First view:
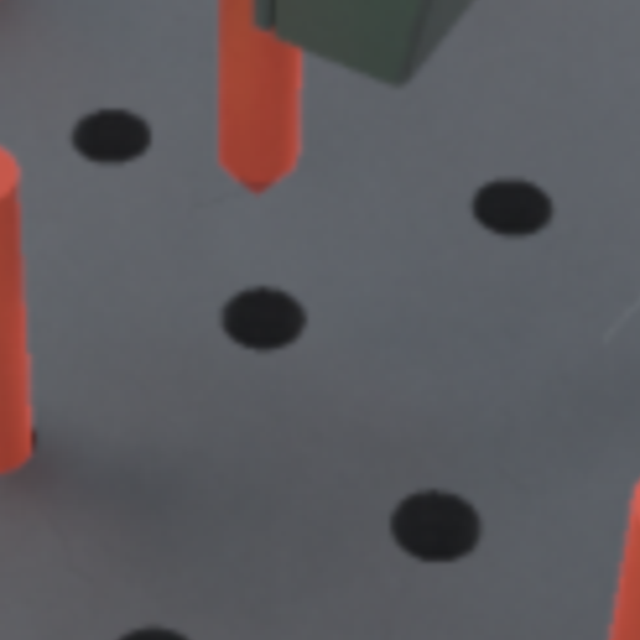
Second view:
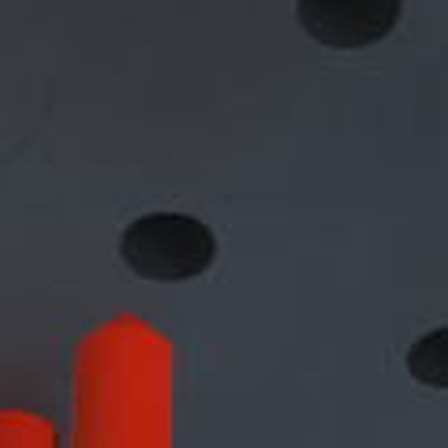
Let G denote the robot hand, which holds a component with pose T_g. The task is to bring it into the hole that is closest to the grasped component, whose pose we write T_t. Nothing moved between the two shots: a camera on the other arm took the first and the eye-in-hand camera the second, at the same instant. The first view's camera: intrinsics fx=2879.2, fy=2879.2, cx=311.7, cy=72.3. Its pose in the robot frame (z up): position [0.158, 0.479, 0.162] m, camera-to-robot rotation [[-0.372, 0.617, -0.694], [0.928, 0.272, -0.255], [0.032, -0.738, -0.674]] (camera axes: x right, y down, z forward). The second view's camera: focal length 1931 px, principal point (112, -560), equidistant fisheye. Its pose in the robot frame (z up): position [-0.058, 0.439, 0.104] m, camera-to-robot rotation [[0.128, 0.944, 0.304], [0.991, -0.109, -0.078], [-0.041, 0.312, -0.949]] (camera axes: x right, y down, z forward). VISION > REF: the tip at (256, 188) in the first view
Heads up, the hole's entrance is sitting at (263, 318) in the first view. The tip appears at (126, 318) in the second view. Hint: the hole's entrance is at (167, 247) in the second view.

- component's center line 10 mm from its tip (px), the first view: (259, 84)
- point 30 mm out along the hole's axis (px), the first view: (272, 4)
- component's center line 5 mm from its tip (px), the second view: (123, 376)
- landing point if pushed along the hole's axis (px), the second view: (131, 215)
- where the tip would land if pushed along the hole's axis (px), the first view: (254, 282)
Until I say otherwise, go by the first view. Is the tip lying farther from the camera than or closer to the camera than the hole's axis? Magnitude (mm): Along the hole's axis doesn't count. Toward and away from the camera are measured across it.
farther, 3.6 mm
